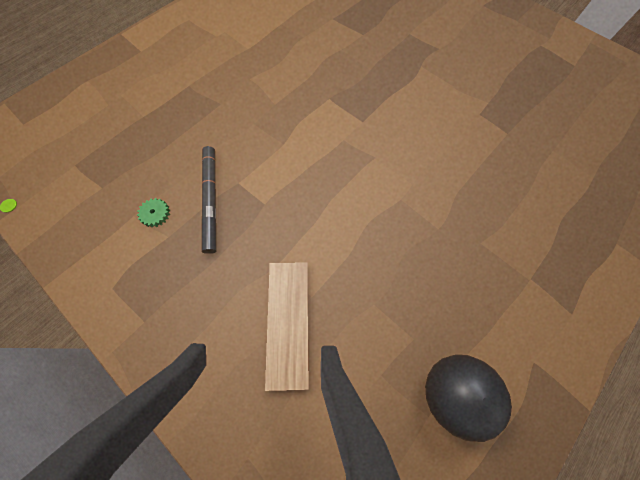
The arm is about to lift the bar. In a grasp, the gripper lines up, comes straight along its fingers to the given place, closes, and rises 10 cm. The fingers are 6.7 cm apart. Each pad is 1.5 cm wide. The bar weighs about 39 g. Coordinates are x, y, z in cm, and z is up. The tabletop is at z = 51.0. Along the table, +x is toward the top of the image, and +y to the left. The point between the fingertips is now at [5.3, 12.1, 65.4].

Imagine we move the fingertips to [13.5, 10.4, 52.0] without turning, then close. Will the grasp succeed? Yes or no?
No
